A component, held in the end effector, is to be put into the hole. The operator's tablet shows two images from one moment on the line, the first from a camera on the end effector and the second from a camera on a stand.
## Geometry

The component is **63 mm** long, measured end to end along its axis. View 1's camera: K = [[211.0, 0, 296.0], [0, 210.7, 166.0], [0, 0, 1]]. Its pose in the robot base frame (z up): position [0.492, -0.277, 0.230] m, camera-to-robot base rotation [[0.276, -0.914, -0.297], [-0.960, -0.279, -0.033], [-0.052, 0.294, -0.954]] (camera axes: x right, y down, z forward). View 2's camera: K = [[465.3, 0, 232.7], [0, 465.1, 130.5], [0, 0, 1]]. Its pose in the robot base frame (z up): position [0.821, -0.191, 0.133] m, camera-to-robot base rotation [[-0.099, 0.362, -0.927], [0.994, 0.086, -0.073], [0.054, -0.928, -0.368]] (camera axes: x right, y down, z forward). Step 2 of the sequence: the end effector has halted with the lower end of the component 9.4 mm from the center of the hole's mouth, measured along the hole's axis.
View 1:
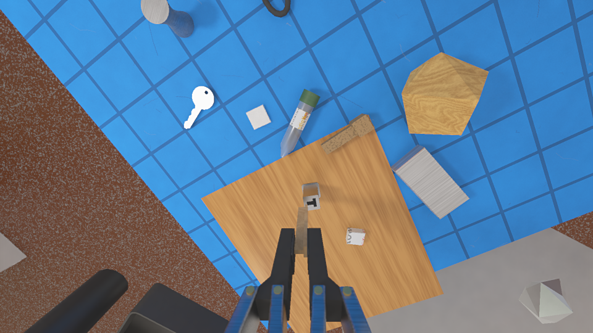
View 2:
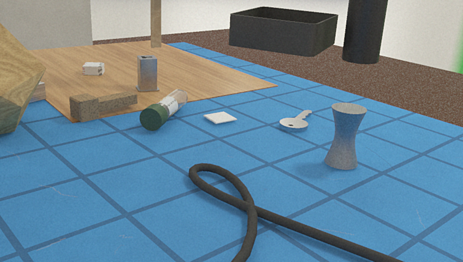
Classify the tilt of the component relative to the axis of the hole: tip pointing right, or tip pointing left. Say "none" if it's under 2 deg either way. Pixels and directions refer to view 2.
none

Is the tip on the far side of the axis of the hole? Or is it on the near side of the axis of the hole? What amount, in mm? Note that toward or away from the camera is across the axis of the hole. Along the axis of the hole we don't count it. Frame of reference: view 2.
far side, 1.9 mm

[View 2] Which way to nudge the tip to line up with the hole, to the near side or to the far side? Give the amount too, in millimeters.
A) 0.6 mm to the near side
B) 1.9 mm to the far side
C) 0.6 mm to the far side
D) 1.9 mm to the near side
D

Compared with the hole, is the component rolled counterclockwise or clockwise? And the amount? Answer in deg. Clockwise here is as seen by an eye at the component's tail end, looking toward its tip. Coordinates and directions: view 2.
Hard to tell from this view: somewhere between 20 deg clockwise and 9 deg counterclockwise. A closer look or another angle would help.
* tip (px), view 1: [303, 208]
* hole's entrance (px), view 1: [311, 203]
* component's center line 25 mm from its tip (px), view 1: [302, 222]
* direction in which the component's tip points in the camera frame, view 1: [0.06, -0.31, 0.95]
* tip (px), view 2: [156, 47]
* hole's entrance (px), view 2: [147, 57]
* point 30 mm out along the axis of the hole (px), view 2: [146, 25]
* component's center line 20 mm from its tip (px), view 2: [155, 25]
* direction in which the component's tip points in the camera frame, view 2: [-0.06, 0.93, 0.36]
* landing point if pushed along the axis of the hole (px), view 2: [156, 56]
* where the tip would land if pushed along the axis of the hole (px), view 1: [303, 204]
